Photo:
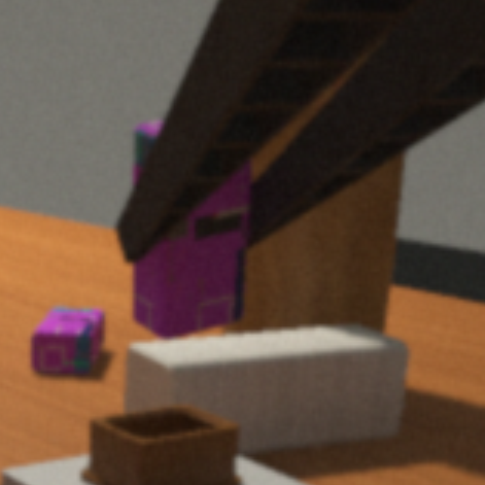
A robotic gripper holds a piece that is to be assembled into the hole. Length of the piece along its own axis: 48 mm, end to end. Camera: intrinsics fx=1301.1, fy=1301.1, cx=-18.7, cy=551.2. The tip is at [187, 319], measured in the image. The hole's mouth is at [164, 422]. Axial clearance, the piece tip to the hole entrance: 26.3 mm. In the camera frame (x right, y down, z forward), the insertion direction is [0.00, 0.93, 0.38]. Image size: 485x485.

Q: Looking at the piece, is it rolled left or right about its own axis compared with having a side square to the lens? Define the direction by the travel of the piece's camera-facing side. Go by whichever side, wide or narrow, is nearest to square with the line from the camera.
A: Right
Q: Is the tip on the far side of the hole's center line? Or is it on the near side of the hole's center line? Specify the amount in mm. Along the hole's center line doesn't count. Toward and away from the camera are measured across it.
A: Can't tell exactly from this view: somewhere between 3.0 mm to the near side and 9.0 mm to the far side. I'd look again from closer, or from another side.
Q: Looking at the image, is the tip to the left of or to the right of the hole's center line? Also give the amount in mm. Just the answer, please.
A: Right, 4.3 mm
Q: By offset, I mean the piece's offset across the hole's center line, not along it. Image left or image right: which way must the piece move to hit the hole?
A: Image left
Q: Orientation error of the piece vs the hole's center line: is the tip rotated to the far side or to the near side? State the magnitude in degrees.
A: Far side, 12°
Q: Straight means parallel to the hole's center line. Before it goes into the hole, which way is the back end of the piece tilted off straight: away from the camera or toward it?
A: The back end is tilted 12° toward the camera.
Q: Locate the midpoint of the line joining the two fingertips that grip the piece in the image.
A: [178, 241]
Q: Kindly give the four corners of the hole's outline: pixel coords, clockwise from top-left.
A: [103, 420], [183, 407], [226, 424], [143, 438]
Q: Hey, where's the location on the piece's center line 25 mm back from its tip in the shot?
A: [190, 223]
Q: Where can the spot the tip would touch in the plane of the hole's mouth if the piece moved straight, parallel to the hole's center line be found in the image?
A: [181, 421]
